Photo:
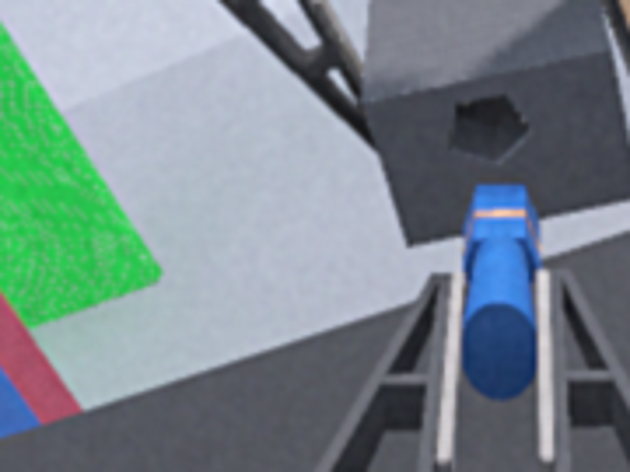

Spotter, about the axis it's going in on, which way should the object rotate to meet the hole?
Counterclockwise

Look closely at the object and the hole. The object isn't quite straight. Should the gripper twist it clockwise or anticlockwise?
anticlockwise

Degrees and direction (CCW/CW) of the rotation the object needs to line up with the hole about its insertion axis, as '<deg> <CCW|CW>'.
10 CCW

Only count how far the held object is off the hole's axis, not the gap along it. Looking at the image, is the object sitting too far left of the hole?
No

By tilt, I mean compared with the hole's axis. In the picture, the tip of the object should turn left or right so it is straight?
left

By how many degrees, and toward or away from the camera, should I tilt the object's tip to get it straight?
4 degrees, toward the camera.
